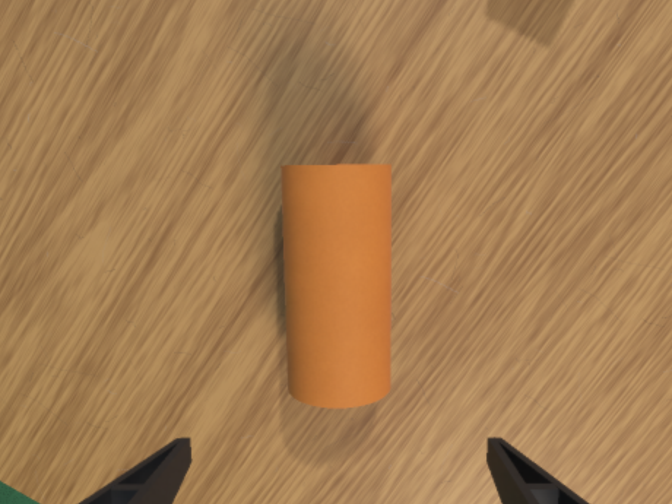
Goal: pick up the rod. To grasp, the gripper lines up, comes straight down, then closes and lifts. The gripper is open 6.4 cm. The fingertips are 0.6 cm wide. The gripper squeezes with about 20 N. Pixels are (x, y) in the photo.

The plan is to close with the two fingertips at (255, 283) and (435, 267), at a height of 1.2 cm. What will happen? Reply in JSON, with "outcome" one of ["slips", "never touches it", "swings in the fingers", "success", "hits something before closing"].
{"outcome": "success"}
